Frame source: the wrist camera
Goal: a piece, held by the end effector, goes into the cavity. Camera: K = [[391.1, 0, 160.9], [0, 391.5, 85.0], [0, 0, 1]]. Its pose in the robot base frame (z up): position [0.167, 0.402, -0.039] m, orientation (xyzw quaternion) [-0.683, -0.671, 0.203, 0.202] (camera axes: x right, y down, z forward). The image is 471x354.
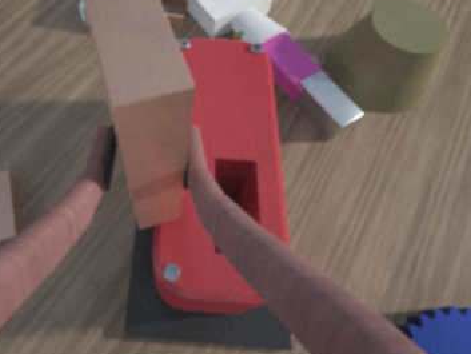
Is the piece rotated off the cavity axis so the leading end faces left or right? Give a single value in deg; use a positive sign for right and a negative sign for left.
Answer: 0

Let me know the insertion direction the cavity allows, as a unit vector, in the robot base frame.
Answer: [0.00, 0.00, -1.00]

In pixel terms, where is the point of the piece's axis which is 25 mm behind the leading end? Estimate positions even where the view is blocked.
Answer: (142, 141)

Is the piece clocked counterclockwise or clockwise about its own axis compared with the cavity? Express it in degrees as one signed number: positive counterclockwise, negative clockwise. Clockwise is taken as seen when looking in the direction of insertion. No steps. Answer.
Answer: 21

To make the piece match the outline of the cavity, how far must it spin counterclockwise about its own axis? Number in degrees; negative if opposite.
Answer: -21

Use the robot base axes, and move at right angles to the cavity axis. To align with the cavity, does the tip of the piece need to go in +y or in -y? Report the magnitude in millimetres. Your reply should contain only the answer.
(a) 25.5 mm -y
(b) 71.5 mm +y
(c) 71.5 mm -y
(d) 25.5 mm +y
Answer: d

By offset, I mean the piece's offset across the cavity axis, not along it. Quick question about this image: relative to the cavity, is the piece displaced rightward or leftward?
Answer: It's displaced leftward.

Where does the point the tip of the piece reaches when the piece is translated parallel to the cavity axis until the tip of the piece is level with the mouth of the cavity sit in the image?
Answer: (147, 182)

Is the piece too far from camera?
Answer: Yes

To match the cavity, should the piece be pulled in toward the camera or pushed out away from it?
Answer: Pulled in

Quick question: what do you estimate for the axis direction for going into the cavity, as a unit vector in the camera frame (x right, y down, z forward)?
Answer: [0.01, 0.55, 0.84]

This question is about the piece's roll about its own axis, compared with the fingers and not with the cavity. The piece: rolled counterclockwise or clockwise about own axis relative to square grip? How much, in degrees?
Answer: 16 degrees counterclockwise

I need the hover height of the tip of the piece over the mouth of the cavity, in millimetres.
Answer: 3.0

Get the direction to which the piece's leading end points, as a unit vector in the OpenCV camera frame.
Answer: [0.01, 0.55, 0.84]

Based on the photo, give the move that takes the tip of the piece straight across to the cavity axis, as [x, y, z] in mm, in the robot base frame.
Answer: [6.8, 25.5, 0.0]

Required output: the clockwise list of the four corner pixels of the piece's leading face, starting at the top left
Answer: (117, 144), (153, 134), (179, 217), (139, 230)

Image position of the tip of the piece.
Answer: (146, 179)
